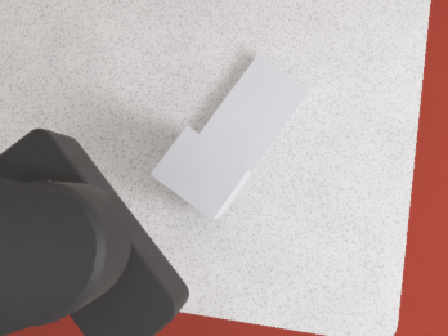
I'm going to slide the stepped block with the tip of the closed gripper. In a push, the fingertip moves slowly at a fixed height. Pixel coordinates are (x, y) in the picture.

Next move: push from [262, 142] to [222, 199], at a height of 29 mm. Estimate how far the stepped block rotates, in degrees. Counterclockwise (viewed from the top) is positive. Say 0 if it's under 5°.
-29

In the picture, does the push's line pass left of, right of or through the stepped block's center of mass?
Right of it

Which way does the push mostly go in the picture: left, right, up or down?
down
